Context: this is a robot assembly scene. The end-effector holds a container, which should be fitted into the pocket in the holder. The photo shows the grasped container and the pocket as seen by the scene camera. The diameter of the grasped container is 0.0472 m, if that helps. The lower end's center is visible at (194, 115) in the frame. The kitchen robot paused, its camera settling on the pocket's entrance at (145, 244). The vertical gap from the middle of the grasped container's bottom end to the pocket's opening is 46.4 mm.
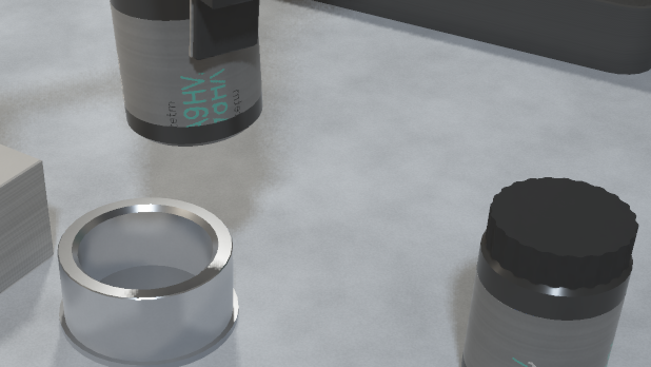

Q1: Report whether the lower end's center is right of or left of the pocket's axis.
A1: Right
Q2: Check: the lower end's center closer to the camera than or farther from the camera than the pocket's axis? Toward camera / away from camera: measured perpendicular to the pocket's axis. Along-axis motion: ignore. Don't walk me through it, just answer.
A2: Farther
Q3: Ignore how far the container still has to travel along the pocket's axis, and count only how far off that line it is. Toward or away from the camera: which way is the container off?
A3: Away from the camera
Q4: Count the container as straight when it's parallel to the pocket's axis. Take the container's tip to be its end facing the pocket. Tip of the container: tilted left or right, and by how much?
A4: Right by 3.8°
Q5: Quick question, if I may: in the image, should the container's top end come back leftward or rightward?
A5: It should come back 3.8° rightward.
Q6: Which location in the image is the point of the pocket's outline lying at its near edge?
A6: (145, 285)
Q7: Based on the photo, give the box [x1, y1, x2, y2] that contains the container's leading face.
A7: [133, 86, 256, 146]
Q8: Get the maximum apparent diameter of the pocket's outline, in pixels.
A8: 136 px
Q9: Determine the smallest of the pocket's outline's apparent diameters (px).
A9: 78 px
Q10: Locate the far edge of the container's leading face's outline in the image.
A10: (192, 87)
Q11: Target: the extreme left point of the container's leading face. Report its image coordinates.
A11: (133, 121)
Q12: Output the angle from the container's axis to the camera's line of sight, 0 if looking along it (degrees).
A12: 62.2°
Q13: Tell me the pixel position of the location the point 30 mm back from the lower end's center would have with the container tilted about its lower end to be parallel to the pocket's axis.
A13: (192, 34)
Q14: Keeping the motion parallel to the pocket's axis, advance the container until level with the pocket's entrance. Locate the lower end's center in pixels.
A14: (197, 226)
